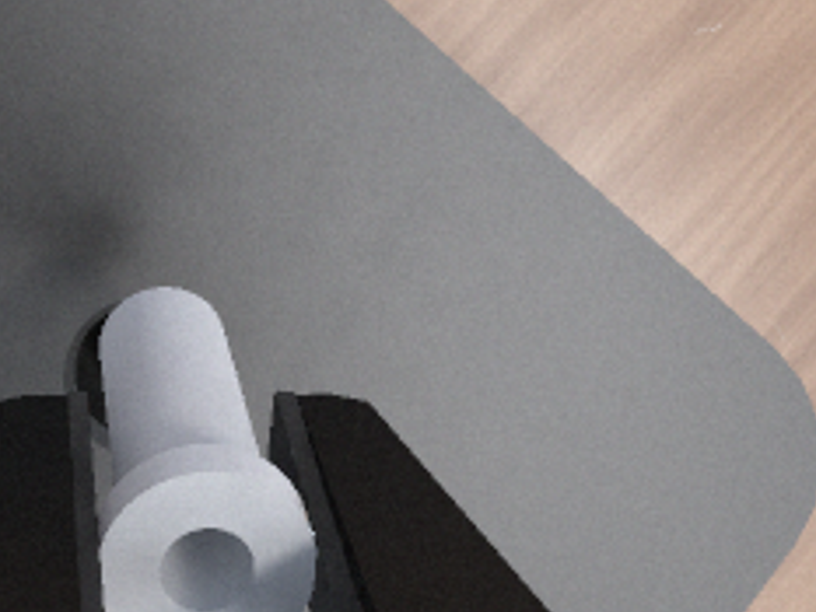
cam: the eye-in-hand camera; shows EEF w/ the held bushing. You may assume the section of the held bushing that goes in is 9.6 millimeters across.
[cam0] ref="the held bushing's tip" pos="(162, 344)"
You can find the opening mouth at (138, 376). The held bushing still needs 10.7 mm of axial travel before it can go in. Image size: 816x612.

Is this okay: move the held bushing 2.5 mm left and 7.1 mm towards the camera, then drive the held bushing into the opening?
Not yet. That move goes the wrong way. Tilt the held bushing's back end 4 deg right and 13 deg towards the camera, pivoting on its tip. Move the held bushing 2.5 mm left and 7.1 mm away from the camera. Then slide it straight in.
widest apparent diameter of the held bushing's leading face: 125 px
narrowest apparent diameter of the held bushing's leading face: 112 px
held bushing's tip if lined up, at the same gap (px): (156, 448)
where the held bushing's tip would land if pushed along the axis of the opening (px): (143, 286)
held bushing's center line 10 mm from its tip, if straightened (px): (184, 415)
